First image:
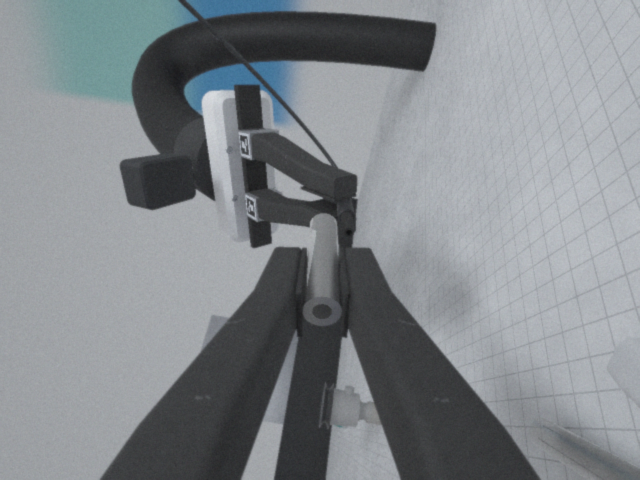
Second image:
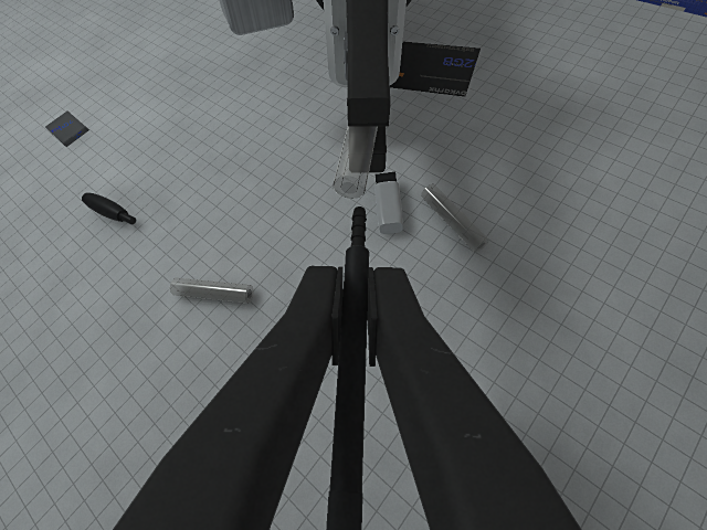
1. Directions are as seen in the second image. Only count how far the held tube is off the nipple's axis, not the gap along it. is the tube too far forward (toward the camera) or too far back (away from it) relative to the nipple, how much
too far forward, 10.3 mm
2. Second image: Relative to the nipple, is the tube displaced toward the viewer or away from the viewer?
Toward the viewer
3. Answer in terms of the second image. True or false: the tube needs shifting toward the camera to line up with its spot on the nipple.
False
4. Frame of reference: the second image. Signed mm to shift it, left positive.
-4.1 mm
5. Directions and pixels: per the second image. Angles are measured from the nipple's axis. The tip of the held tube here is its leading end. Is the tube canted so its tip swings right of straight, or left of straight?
Left
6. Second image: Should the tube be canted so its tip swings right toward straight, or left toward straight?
Right
